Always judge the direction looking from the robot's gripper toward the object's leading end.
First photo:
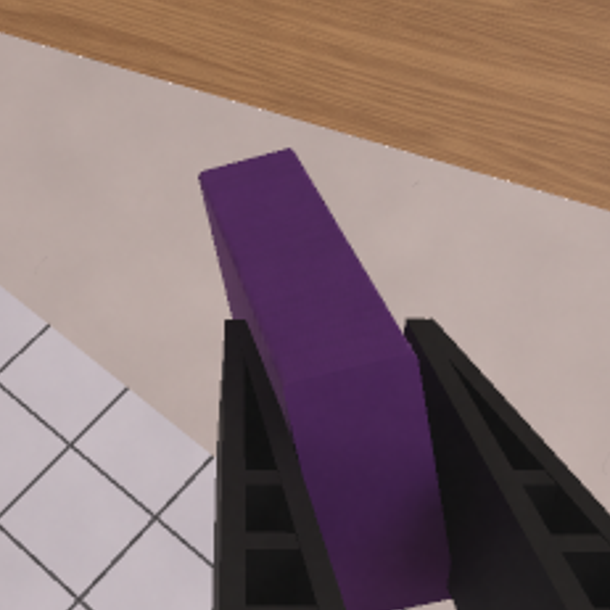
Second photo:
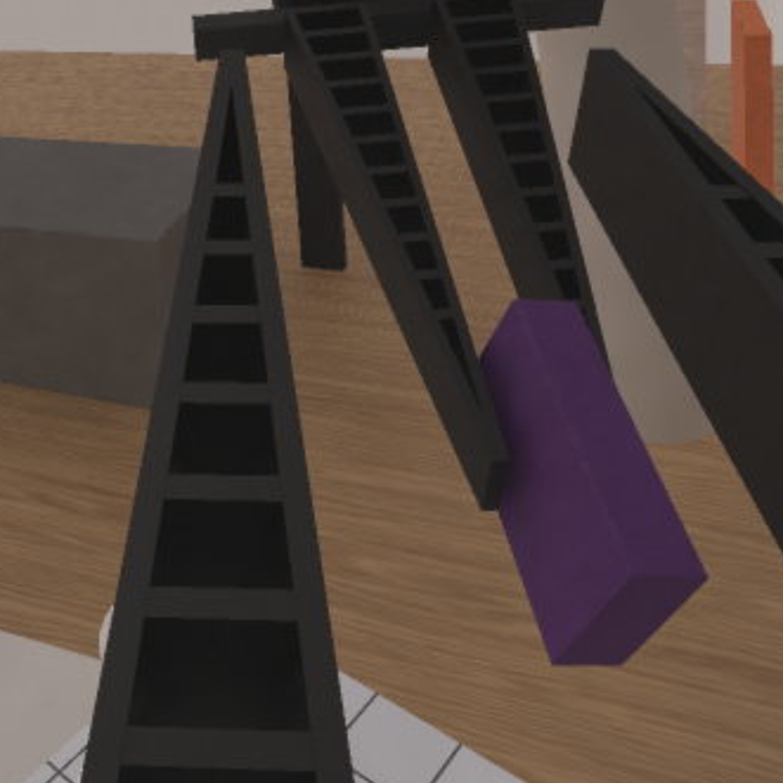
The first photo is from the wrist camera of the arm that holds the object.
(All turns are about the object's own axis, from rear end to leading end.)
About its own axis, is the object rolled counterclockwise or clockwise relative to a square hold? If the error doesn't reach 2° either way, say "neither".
Counterclockwise
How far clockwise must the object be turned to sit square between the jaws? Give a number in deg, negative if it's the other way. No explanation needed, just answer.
15
